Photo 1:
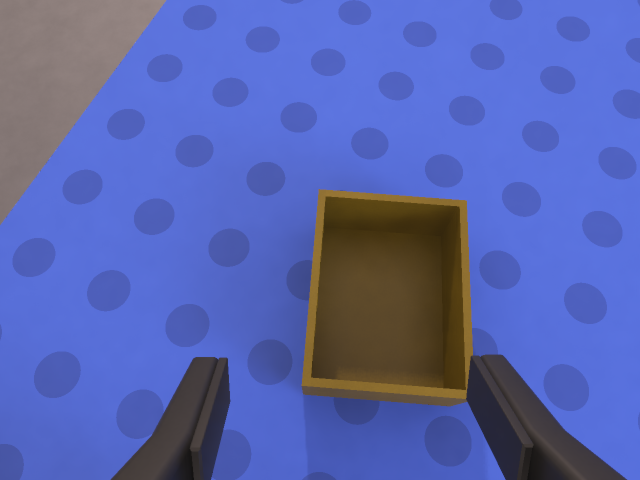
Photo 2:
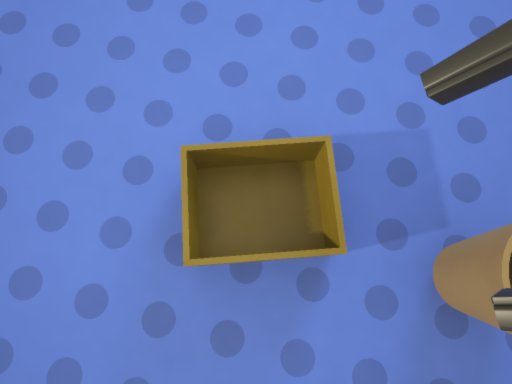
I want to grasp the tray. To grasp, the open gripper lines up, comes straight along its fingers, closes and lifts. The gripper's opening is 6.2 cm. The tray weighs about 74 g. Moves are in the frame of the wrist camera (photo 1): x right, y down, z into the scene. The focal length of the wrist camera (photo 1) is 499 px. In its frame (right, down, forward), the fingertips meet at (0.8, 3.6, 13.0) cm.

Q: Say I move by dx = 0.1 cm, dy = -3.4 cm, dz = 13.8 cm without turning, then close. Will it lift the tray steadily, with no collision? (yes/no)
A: yes

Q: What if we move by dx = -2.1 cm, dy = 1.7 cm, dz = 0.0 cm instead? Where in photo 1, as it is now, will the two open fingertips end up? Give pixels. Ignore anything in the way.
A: (149, 445) and (388, 443)

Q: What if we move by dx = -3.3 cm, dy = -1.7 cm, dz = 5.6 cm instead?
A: (168, 291) and (336, 290)

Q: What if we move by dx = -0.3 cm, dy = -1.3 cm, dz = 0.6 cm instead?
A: (221, 325) and (450, 324)

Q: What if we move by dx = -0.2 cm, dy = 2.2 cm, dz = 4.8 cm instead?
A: (248, 401) and (422, 400)
